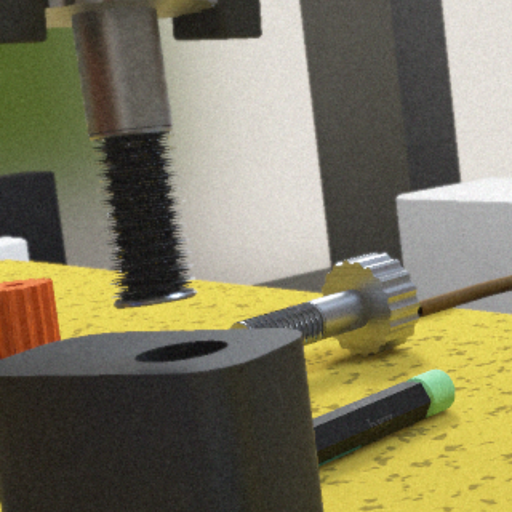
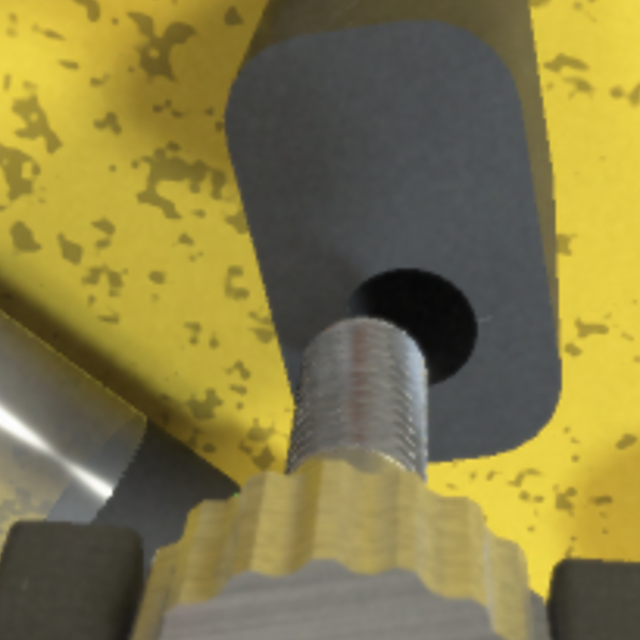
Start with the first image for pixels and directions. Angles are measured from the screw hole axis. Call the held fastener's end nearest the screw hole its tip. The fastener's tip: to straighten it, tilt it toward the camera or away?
Away, by 5°.
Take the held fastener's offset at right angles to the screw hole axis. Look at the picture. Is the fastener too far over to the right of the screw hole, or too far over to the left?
left
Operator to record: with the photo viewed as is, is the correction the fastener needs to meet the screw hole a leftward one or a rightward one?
Rightward
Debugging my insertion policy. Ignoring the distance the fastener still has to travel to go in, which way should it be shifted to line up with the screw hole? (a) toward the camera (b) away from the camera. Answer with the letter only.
b
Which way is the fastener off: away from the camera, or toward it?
toward
